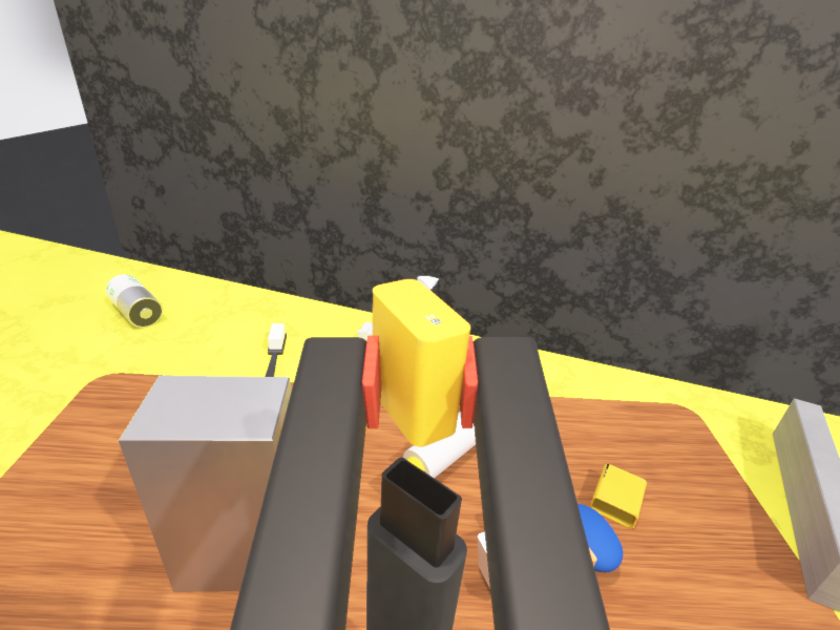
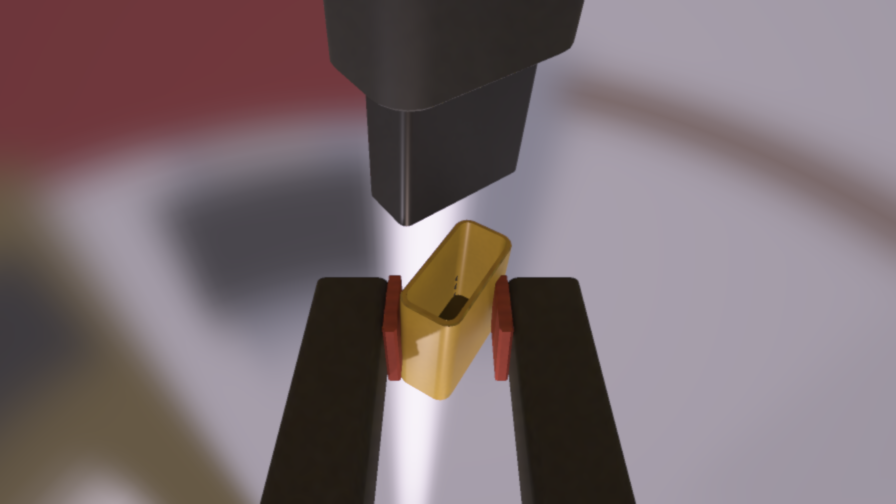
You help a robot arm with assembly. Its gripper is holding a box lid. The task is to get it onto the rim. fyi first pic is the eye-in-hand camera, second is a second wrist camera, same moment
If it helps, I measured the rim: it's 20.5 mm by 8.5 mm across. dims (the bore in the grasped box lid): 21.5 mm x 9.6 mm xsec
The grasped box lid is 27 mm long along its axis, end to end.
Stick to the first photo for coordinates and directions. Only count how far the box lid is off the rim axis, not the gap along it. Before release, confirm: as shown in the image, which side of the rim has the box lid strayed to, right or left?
Left
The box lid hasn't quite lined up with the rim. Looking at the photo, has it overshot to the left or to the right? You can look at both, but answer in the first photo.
It has overshot to the left.
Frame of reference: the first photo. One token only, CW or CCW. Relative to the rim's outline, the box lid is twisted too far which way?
CW
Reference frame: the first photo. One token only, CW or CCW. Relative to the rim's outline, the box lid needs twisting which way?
CCW
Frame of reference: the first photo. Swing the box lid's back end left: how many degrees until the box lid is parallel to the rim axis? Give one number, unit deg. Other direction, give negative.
0
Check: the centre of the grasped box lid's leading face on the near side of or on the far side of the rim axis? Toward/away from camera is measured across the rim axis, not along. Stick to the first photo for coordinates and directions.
Far side
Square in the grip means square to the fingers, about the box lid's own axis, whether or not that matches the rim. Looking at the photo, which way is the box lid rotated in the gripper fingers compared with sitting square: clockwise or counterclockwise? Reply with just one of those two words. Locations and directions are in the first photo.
counterclockwise
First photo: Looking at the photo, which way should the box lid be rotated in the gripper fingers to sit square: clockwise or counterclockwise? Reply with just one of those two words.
clockwise
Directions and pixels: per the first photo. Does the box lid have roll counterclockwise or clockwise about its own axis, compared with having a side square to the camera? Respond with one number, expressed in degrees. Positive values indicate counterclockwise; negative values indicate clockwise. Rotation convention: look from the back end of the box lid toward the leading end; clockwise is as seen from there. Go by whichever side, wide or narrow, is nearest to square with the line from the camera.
+32
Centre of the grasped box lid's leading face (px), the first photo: (411, 408)
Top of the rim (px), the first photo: (421, 486)
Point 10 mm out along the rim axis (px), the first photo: (423, 458)
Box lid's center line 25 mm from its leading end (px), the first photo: (418, 317)
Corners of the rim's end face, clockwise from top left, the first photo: (379, 474), (401, 455), (464, 498), (443, 521)
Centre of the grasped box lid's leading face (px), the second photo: (458, 267)
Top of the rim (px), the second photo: (446, 180)
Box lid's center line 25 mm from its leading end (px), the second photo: (449, 341)
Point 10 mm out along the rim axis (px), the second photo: (442, 228)
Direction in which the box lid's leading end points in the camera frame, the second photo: [0.06, -0.64, -0.76]
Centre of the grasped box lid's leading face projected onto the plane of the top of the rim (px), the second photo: (471, 167)
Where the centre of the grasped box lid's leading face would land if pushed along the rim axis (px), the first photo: (406, 476)
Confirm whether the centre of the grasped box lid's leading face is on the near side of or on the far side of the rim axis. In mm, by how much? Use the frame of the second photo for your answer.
Far side, 3.3 mm
